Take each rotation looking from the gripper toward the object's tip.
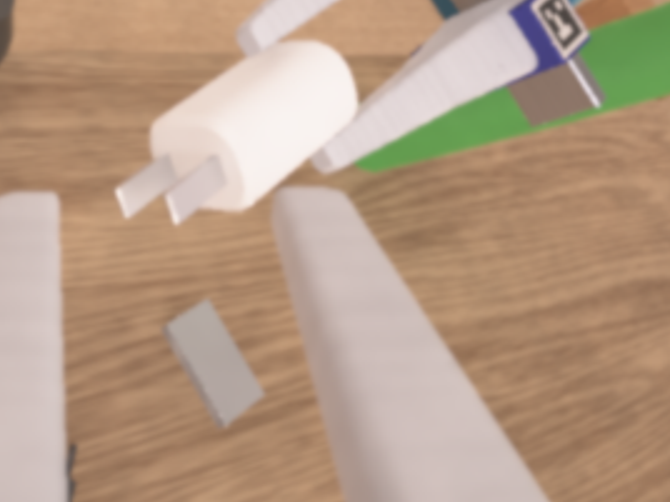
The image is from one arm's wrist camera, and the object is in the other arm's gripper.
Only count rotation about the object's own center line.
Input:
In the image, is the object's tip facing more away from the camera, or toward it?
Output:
Toward
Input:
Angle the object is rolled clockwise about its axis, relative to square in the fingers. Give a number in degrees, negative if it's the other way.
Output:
-20
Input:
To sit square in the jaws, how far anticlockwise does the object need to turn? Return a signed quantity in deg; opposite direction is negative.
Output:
-20
